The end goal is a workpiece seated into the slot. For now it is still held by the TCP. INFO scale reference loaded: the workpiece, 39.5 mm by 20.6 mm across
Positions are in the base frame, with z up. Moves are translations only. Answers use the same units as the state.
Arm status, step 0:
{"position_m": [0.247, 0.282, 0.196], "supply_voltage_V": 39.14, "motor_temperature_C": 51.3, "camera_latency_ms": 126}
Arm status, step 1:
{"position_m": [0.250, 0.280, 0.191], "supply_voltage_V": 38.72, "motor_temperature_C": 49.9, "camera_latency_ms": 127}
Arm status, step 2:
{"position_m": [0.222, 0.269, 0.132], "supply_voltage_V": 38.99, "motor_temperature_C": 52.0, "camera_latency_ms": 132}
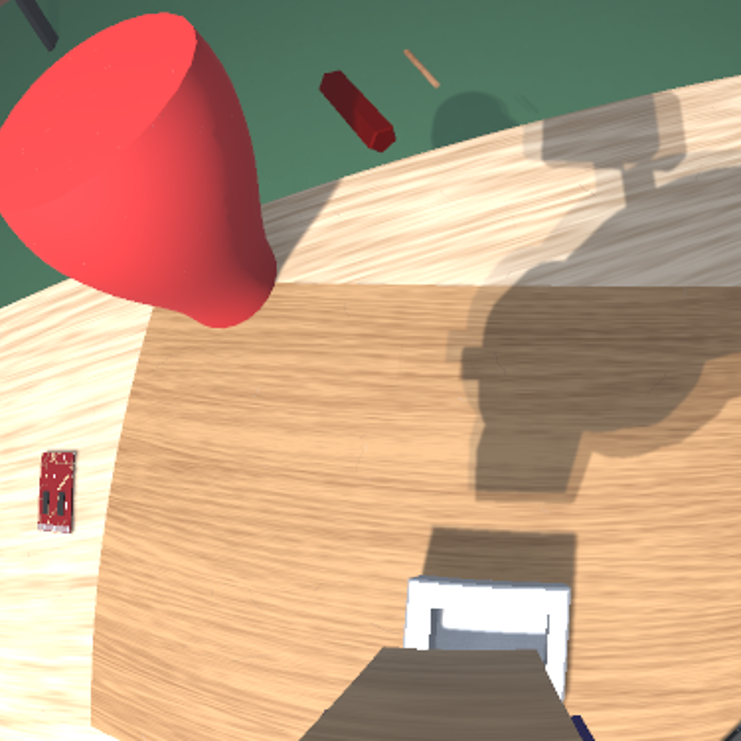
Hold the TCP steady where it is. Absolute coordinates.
[0.222, 0.269, 0.132]
